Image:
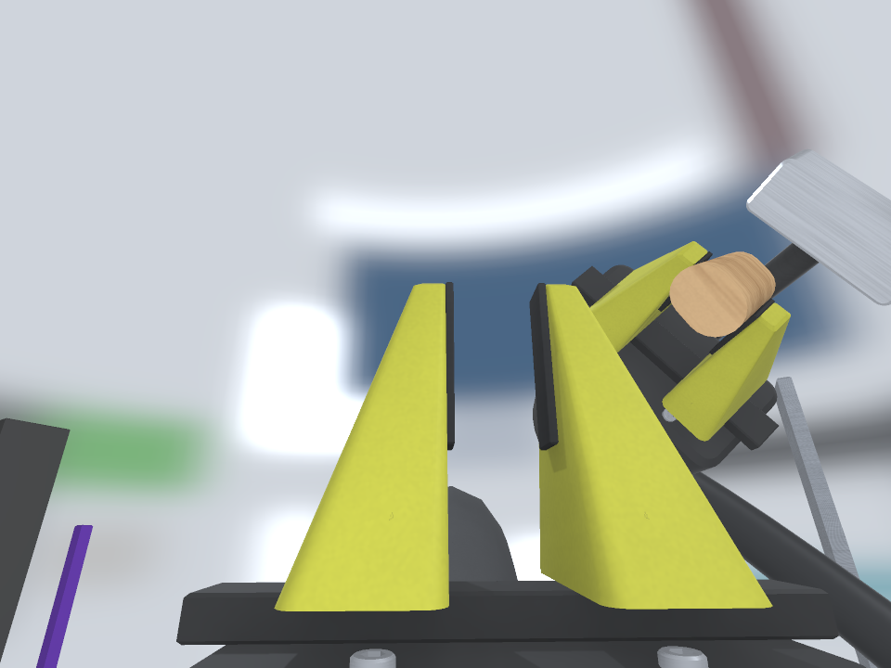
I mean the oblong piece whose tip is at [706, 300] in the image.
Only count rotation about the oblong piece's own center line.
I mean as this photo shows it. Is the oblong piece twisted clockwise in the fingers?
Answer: yes

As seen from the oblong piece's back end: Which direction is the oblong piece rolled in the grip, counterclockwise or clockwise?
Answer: counterclockwise

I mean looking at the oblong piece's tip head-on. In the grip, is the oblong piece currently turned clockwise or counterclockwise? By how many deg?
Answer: clockwise, 8°
